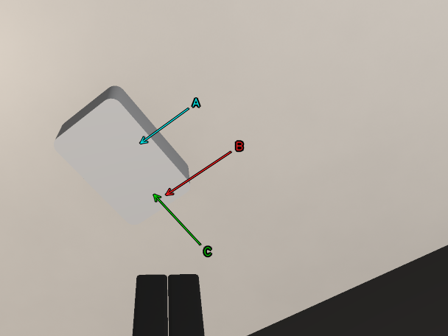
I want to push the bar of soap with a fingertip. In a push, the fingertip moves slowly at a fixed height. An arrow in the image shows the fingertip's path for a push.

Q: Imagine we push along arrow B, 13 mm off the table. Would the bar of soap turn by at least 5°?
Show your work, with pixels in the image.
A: The push goes from [230, 152] to [166, 194].
In the image, it goes mostly left.
The center of mass is at [124, 157].
The push's line passes below the center of mass.
Pushing left, below the center of mass, turns it clockwise.
Answer: Yes
